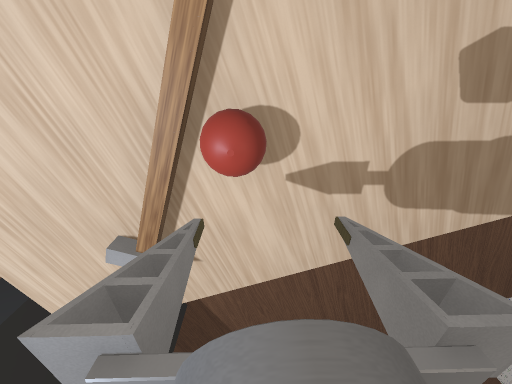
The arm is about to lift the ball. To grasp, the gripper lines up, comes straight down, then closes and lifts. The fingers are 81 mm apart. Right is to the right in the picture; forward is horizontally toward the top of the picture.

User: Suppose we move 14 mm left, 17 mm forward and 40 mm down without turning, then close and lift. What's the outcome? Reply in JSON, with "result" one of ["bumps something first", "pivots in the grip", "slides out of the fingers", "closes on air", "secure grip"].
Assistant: {"result": "slides out of the fingers"}

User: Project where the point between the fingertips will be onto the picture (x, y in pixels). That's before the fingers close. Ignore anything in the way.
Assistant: (247, 172)

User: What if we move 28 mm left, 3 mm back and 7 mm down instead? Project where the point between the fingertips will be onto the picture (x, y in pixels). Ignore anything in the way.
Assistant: (225, 219)

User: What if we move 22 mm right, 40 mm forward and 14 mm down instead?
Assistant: (306, 152)
